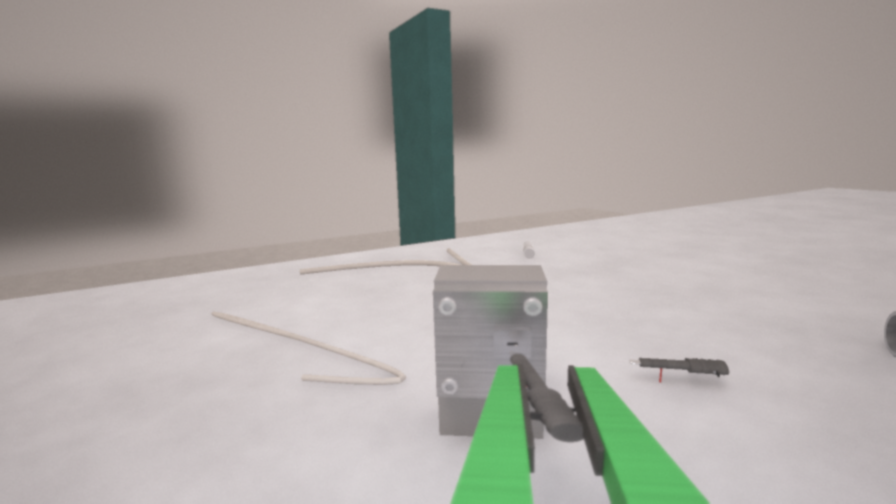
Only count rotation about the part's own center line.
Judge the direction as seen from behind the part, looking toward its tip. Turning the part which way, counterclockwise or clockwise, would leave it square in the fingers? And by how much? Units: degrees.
counterclockwise, 18 degrees
